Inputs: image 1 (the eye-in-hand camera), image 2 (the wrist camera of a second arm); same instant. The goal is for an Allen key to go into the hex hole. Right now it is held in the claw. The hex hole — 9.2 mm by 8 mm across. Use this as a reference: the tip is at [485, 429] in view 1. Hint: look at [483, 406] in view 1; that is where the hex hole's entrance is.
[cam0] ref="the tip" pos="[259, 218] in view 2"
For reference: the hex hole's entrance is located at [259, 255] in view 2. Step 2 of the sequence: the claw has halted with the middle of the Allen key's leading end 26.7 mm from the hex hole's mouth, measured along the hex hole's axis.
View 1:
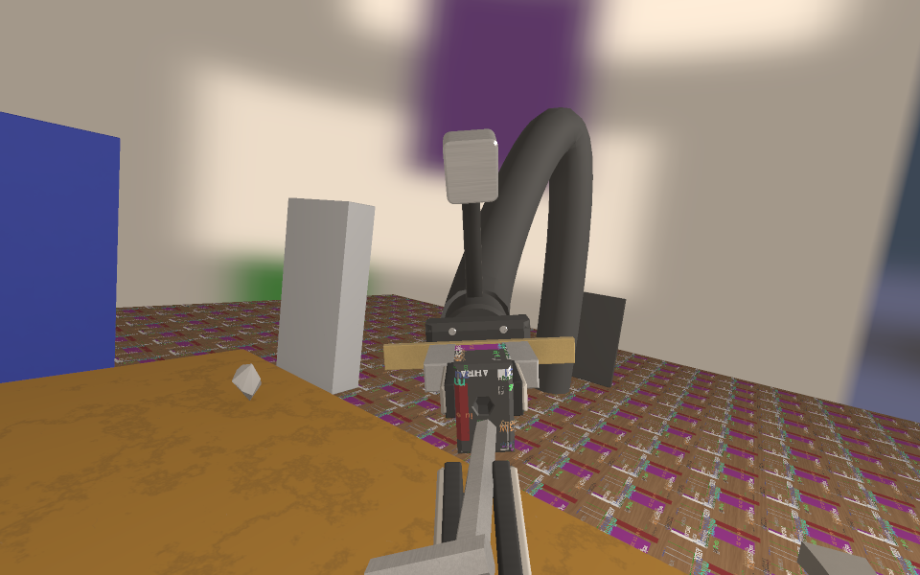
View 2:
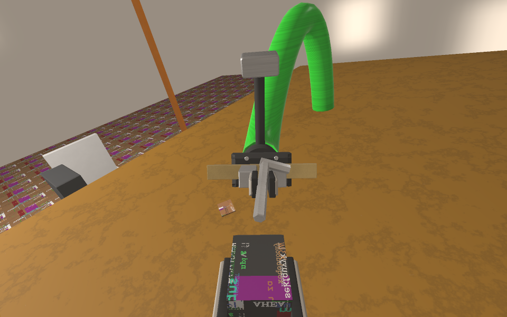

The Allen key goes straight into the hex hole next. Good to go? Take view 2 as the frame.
Not yet. Swing the Allen key's tail end 5° left and 3° away from the camera, pivoting on its tip. Twist it 15° clockwise, as seen from its tail end. Move the Allen key 2.3 mm away from the camera. Then push it straight in.
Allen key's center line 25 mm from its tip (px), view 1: [481, 462]
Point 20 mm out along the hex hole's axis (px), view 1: [485, 426]
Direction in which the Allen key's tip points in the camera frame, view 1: [0.11, -0.09, 0.99]
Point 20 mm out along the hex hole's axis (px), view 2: [259, 228]
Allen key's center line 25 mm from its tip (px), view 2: [261, 194]
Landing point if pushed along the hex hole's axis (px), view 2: [259, 252]
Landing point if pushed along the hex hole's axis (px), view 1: [482, 401]
